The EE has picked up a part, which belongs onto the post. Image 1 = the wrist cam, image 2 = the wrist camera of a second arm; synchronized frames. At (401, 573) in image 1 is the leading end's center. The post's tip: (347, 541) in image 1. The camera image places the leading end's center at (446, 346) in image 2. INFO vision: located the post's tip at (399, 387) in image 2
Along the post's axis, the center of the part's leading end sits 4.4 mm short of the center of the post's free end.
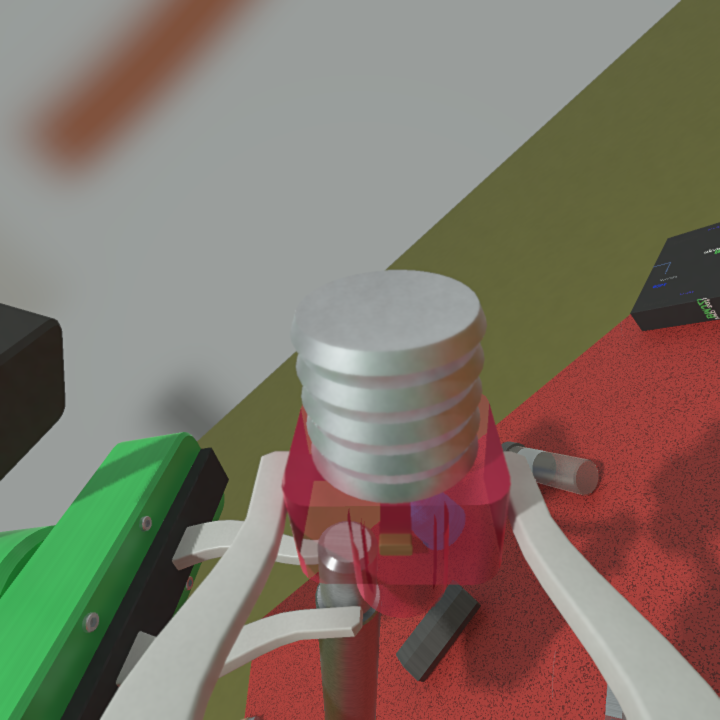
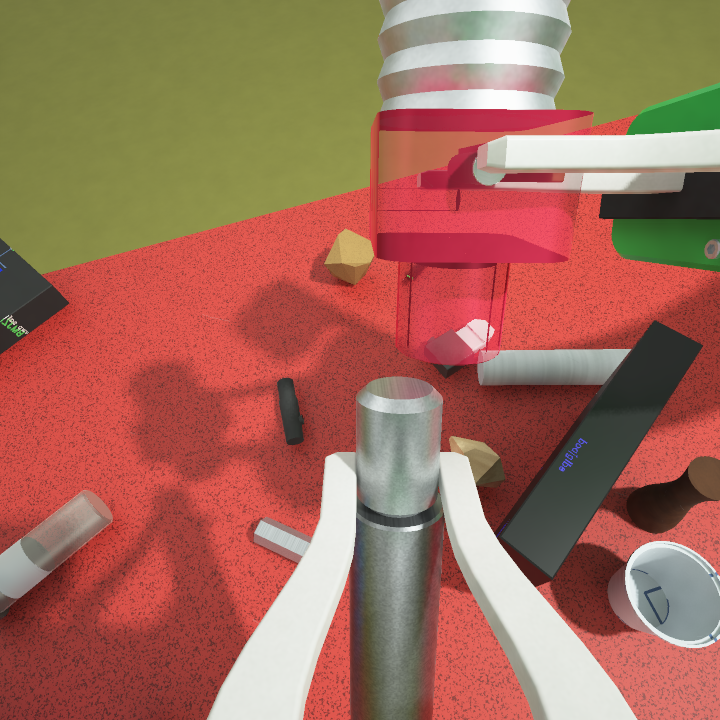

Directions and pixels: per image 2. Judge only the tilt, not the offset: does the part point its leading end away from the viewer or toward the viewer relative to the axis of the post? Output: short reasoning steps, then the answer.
If it were straight, the part would be seen about 75° from end-on
It's seen about 70° from end-on
Its tail end leans 75 - 70 = 5° toward the viewer, so its leading end points away from the viewer
Answer: Away

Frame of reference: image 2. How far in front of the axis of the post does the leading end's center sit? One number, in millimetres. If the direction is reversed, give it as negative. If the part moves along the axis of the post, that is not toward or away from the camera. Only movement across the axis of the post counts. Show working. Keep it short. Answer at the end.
Image 2: leading end at (446, 346), post at (399, 387)
Image 1: leading end at (401, 573), post at (347, 541)
Let g be the gap along the axis, d the offset away from image 2's camera, and s the offset to the right in image 2
s ≈ 9.5 mm
In image 2 it looks 9.5 mm out along the axis: 0.94 g + 0.34 d - 0.02 s = 9.5
In image 1 it looks 13.5 mm across the axis (right is positive): 0.97 d - 0.25 s = 13.5
Solving: g = 4.4 mm, d = 16.4 mm
Answer: -16.4

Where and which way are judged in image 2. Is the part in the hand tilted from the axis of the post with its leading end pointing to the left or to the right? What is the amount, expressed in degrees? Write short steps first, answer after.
Leading end at (446, 346)
50 mm back along its center line: (466, 95)
If it were straight, that would be at (460, 99)
The difference has a component of 4.9 px to the right
At about 5.33 px/mm, that's 4.9 / 5.33 = 0.9 mm
Its tail end leans asin(0.9 / 50) = 1° that way, so its leading end points to the left
Answer: Left, 1°
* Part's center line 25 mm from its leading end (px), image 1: (397, 506)
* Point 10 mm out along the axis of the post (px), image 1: (347, 517)
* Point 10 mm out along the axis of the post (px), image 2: (400, 338)
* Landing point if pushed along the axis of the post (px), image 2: (445, 365)
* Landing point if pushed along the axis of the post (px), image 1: (400, 583)

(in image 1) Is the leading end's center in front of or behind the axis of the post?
In front

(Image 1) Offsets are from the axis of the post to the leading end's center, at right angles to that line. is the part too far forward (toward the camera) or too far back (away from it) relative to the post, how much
too far forward, 12.0 mm
